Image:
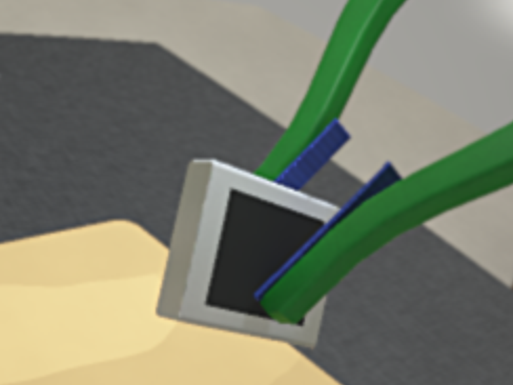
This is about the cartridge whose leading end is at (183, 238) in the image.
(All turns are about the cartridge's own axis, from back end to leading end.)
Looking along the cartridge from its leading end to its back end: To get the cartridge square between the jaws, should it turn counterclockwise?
no
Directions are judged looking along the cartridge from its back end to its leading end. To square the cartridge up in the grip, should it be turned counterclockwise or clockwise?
counterclockwise
